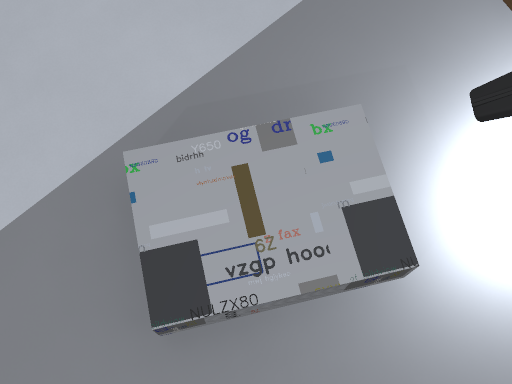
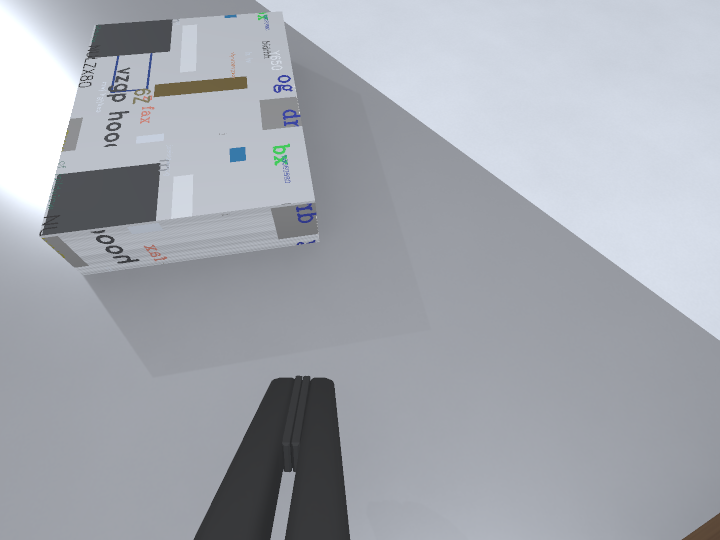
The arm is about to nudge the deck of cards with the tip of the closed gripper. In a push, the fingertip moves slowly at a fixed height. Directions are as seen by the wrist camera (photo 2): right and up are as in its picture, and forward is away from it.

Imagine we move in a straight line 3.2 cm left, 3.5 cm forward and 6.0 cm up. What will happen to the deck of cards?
It slides along with almost no turn.

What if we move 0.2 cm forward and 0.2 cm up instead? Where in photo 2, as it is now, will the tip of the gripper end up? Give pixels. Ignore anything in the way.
(304, 376)
